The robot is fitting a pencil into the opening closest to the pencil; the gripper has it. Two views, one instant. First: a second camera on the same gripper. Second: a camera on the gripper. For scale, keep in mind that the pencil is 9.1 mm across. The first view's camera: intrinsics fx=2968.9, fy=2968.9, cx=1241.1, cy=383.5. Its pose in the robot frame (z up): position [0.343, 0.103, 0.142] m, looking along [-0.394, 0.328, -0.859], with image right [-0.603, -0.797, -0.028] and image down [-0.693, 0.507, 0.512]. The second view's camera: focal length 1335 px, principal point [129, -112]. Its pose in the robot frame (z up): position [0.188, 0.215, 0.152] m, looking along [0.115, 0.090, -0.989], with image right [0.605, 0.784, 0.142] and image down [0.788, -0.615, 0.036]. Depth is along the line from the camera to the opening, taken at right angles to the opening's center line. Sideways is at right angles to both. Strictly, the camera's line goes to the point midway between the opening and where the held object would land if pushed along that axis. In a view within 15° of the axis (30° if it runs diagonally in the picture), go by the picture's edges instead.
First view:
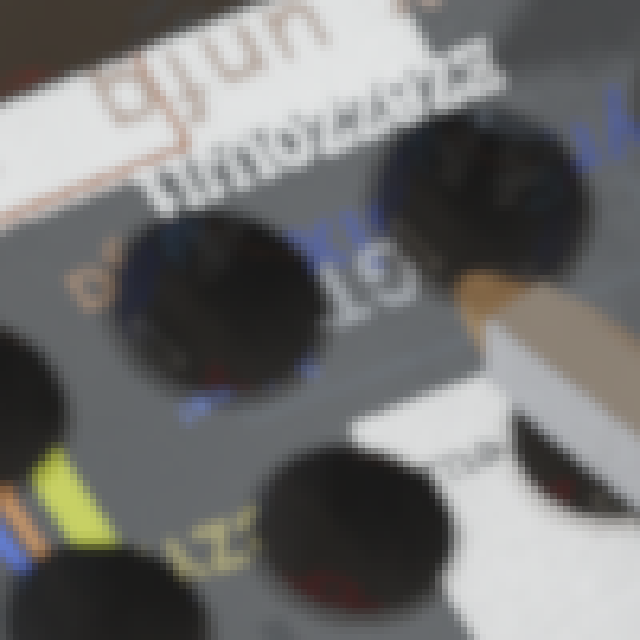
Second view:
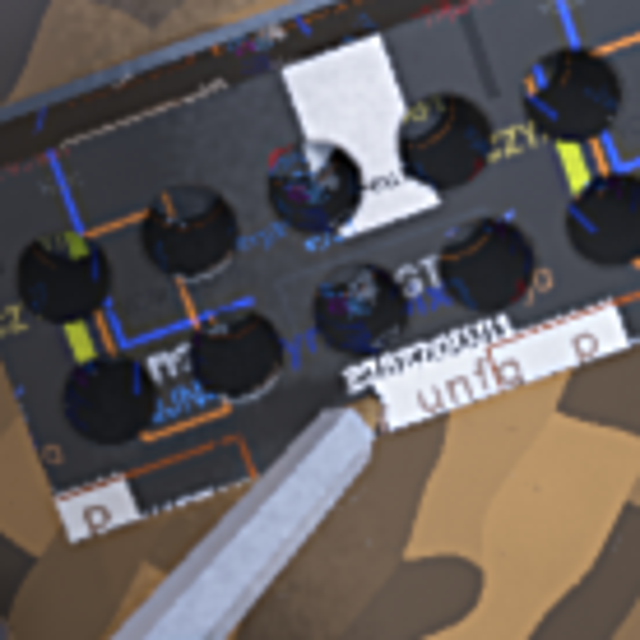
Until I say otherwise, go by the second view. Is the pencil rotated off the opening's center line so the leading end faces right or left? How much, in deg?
right, 29 deg
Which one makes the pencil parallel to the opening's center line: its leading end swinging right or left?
left
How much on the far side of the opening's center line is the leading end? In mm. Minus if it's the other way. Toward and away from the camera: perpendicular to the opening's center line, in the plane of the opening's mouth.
3.6
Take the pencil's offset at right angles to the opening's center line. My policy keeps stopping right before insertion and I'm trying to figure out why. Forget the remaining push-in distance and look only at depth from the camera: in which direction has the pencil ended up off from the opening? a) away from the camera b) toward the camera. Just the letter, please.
a
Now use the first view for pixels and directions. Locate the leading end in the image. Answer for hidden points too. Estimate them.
[453, 276]
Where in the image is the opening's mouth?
[480, 207]
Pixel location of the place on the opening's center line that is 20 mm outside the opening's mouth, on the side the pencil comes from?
[449, 319]
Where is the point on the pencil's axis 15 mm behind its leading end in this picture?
[545, 348]
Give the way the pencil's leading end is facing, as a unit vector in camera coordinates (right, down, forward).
[-0.61, -0.36, 0.70]
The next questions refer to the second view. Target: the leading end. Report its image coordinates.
[380, 396]
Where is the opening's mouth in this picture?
[362, 312]
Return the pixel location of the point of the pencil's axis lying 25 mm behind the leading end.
[316, 469]
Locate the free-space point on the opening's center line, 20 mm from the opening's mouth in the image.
[384, 363]
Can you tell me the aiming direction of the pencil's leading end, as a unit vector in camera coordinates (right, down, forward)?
[0.52, -0.09, 0.85]
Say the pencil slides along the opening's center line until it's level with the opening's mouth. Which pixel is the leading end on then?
[355, 337]
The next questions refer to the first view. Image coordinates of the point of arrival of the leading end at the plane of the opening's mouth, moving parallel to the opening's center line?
[487, 156]
